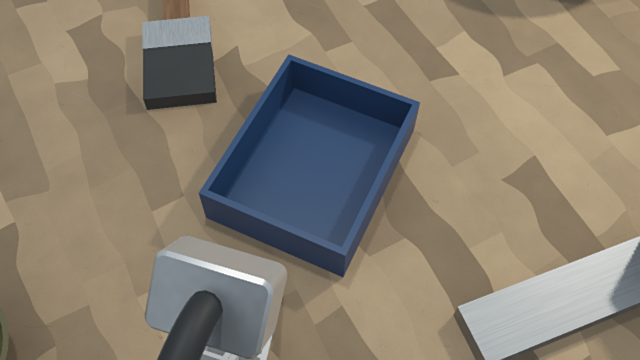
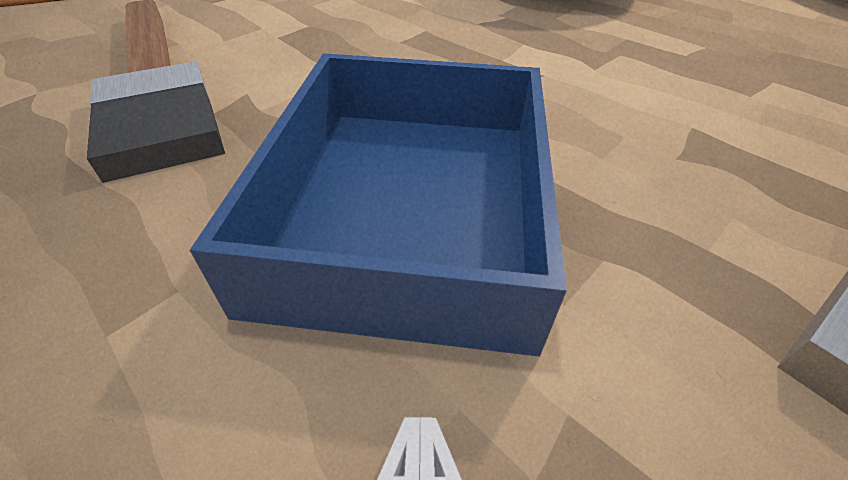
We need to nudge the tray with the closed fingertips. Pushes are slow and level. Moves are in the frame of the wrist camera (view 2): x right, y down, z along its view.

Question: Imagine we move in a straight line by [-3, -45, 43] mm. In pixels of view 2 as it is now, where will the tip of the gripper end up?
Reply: [413, 242]

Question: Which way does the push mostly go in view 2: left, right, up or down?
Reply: up

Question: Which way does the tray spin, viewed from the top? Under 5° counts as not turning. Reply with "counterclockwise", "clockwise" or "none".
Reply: none
